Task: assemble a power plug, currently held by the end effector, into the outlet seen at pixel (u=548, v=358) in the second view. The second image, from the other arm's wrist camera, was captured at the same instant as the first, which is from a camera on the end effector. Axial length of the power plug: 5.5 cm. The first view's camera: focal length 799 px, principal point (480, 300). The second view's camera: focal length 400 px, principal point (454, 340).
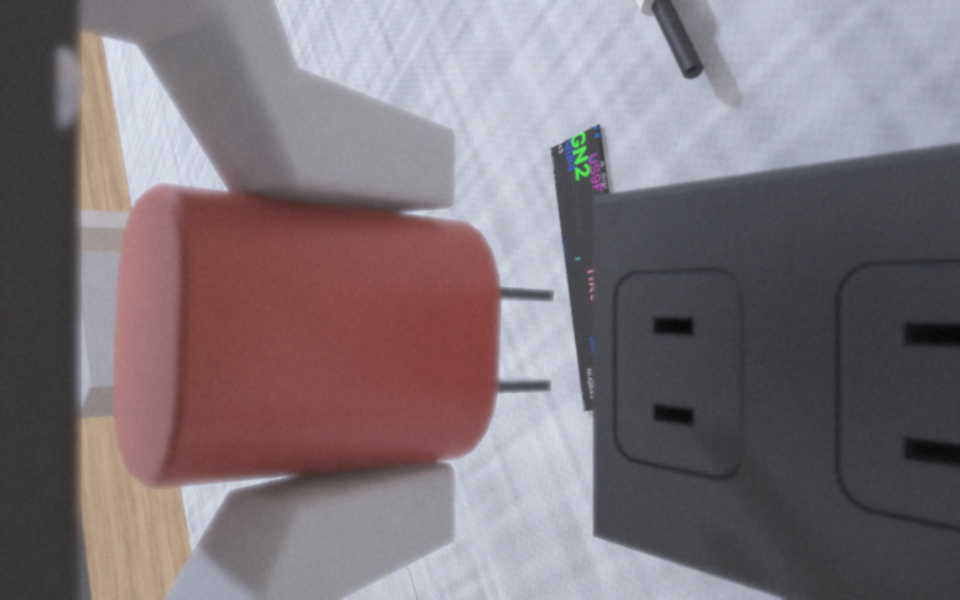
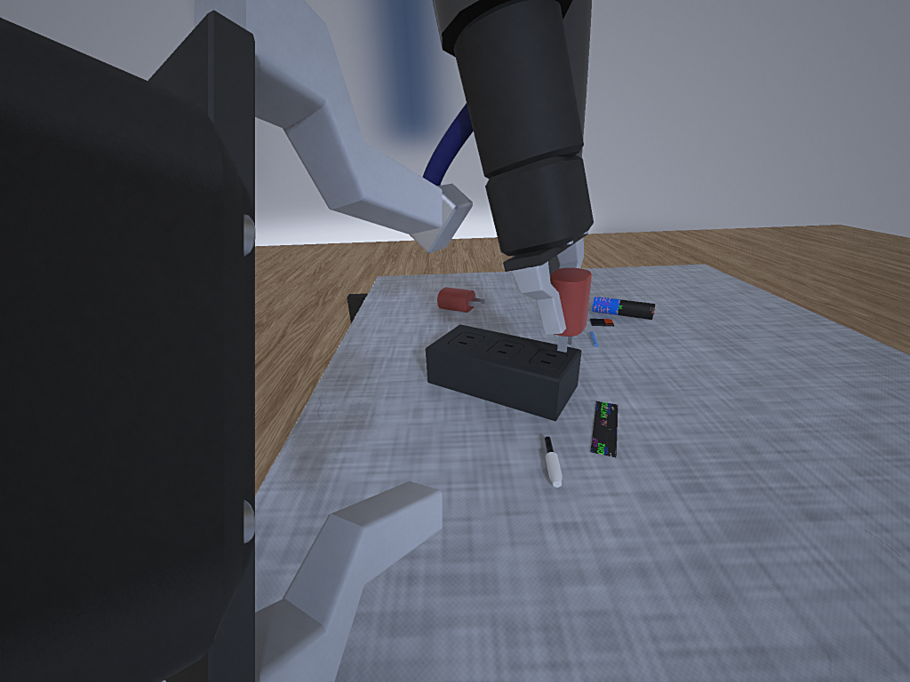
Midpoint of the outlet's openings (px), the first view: (672, 370)
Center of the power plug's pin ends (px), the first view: (539, 339)
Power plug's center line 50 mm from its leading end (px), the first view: (188, 334)
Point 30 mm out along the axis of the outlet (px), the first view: (511, 383)
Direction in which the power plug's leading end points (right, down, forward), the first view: [0.79, 0.04, 0.61]
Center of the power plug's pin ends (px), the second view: (564, 347)
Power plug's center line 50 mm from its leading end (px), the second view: (570, 281)
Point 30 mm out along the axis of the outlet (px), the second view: (551, 322)
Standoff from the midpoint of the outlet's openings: 1.43 cm
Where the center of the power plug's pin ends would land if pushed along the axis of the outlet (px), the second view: (563, 364)
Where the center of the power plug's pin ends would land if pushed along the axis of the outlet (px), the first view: (607, 337)

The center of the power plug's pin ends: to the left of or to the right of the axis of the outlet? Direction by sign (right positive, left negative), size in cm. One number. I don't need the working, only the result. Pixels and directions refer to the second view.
+1.10

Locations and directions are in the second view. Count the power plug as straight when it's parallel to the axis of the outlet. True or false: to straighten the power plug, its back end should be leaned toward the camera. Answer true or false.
false

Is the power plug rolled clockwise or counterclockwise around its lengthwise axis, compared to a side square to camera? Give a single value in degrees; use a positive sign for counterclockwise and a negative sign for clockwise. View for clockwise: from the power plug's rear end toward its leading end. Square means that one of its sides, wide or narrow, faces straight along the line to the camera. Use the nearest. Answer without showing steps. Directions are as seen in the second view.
-16

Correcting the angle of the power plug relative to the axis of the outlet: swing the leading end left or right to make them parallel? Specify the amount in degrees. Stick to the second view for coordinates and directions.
Left, 1°

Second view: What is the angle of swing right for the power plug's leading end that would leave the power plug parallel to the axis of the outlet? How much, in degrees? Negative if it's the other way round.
-1

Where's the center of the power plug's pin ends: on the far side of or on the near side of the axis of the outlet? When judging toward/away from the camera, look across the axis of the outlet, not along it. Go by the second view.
Near side
